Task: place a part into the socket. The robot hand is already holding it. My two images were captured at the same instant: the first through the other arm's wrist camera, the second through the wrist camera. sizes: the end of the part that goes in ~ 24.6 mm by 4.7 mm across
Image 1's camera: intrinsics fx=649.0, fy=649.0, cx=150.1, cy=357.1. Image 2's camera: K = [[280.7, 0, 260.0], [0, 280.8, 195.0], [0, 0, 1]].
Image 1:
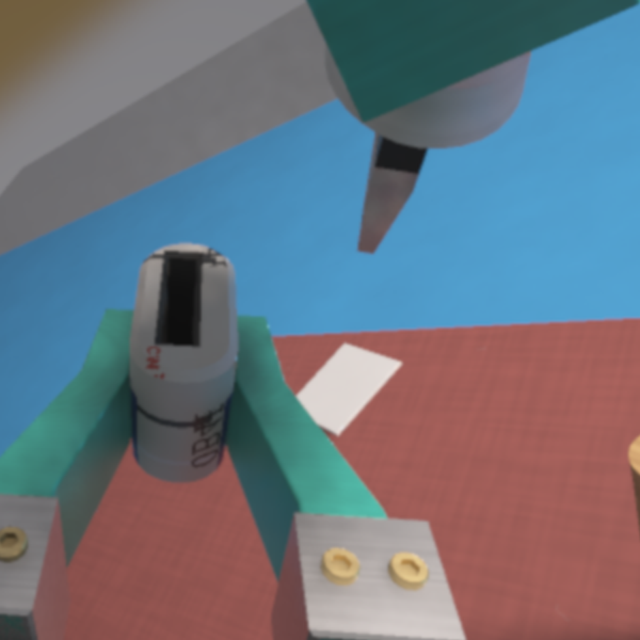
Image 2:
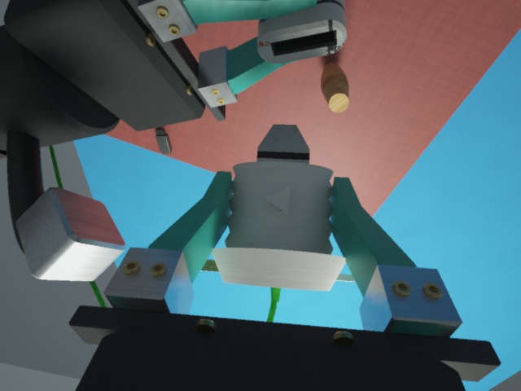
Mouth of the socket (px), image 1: (180, 294)
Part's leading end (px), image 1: (368, 229)
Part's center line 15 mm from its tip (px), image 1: (399, 125)
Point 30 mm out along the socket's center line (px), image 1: (187, 130)
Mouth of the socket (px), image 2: (303, 43)
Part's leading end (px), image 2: (284, 125)
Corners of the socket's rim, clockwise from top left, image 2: (272, 44), (334, 32), (334, 43), (275, 54)
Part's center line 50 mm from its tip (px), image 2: (279, 225)
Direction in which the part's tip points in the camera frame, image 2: [0.07, -0.96, 0.28]
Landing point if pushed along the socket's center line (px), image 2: (285, 87)
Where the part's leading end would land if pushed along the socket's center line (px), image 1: (335, 350)
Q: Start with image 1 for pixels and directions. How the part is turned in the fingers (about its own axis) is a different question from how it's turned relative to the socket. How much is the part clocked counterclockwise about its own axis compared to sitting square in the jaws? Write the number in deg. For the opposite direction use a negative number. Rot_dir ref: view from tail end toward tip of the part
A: 0
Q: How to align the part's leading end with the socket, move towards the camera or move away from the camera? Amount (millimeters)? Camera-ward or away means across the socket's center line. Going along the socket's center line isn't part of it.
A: Away, 9 mm
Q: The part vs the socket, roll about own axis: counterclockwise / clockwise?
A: Clockwise
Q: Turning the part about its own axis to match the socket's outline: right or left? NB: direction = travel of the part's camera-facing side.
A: Right
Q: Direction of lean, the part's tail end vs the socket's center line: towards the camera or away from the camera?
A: Towards
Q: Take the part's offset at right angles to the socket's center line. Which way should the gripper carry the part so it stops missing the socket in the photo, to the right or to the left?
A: It should carry it to the left.
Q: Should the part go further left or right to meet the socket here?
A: left
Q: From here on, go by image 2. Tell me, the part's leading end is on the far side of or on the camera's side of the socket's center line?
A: Far side
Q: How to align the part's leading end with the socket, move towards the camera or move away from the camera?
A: Towards
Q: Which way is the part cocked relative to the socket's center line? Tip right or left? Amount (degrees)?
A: Right, 2 degrees
